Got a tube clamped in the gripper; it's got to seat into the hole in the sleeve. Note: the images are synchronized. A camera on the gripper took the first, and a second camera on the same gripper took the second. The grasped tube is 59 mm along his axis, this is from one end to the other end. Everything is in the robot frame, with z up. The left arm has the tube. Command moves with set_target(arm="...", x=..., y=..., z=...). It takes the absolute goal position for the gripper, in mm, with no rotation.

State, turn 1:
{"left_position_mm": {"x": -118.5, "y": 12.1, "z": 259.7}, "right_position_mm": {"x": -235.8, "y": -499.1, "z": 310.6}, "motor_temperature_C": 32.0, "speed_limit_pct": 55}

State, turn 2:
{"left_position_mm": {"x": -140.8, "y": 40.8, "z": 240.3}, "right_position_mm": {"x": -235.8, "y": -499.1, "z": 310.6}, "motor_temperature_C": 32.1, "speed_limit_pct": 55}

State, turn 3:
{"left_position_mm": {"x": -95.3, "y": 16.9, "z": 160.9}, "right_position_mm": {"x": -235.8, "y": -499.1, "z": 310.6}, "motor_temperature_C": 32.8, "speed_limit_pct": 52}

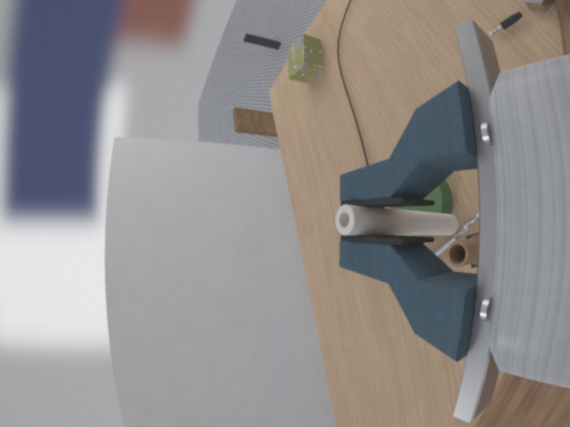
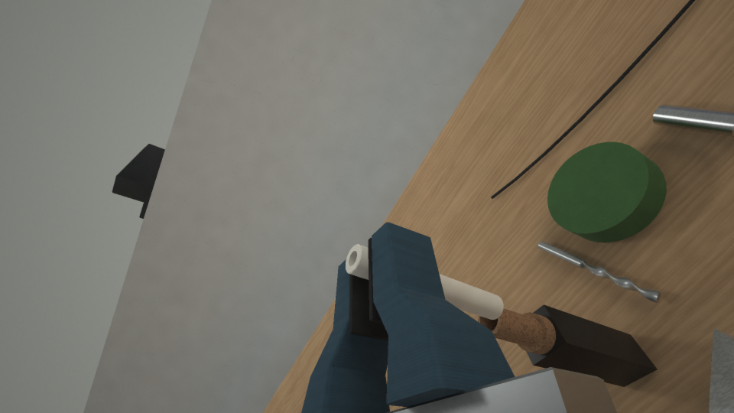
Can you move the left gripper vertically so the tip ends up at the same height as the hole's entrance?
set_target(arm="left", x=-95.3, y=16.9, z=148.0)

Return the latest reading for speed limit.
52%

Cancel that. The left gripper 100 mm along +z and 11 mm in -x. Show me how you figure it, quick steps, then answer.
Now at {"x": -95.3, "y": 16.9, "z": 160.9}
Move by {"x": -11.0, "y": 0.0, "z": 100.0}
x: -95.3 - 11.0 = -106.3
y: 16.9 + 0.0 = 16.9
z: 160.9 + 100.0 = 260.9
Answer: set_target(arm="left", x=-106.3, y=16.9, z=260.9)
